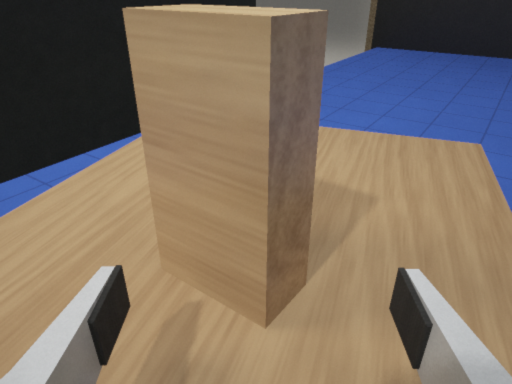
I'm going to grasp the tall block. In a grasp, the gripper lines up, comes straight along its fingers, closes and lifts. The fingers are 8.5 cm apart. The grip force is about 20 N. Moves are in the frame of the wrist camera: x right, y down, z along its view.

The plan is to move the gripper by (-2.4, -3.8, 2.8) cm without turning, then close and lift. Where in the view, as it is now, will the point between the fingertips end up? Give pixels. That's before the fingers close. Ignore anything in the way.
(198, 173)

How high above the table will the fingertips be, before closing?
5.3 cm

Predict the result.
A finger hits the tall block on the way in.

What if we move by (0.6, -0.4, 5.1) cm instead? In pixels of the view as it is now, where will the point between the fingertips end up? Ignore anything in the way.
(271, 249)

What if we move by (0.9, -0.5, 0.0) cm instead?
(288, 271)

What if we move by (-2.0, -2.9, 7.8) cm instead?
(219, 195)
